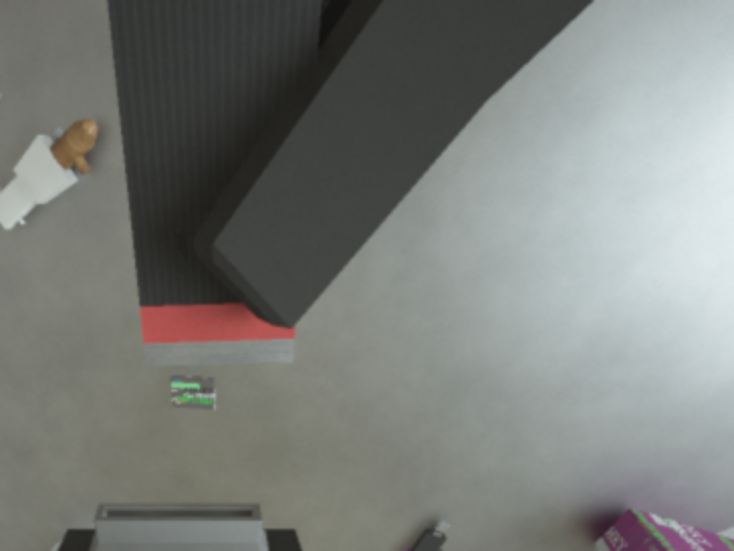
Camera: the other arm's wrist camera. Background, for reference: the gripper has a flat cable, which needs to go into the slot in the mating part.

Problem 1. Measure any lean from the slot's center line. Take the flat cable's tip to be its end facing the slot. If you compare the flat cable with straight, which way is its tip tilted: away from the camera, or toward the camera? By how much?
Away from the camera, 3 degrees

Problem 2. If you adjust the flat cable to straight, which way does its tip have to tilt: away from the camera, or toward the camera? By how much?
Toward the camera, 3 degrees

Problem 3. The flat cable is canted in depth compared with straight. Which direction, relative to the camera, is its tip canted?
Away from the camera

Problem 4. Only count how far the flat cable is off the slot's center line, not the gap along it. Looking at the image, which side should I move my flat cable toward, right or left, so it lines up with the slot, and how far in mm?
Left, 7 mm

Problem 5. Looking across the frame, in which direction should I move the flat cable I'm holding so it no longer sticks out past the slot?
To the left.

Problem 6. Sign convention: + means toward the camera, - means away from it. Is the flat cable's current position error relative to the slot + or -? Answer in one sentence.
The error is -.

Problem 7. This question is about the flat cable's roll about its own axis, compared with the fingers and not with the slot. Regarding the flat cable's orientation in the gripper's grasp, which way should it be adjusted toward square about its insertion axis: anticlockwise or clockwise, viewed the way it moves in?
Anticlockwise

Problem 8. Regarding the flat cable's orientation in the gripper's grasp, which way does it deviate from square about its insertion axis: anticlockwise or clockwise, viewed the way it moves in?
Clockwise

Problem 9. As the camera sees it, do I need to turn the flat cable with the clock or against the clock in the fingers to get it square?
against

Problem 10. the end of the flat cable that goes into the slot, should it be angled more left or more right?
left

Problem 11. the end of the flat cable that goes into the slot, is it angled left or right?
right
